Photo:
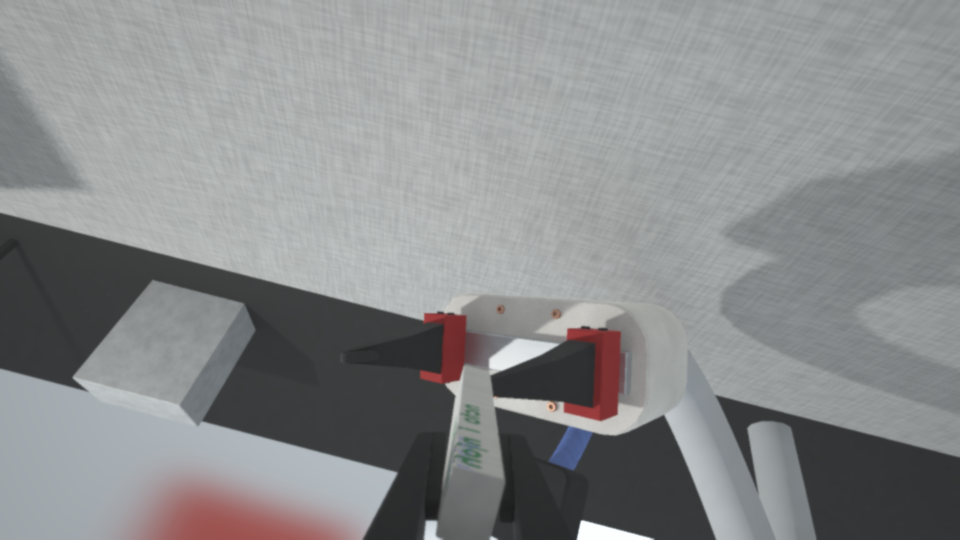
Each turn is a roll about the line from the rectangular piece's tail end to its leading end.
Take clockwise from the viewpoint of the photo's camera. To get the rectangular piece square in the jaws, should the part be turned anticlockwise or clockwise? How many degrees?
anticlockwise, 14°
